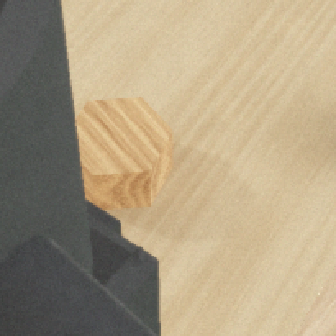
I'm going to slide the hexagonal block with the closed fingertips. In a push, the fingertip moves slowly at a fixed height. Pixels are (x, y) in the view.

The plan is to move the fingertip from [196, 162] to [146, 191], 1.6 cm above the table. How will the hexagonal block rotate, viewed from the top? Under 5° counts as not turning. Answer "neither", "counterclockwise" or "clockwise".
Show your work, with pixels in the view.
In the view, it goes mostly left.
The center of mass is at [119, 153].
The push's line passes below the center of mass.
Pushing left, below the center of mass, turns it clockwise.
Answer: clockwise
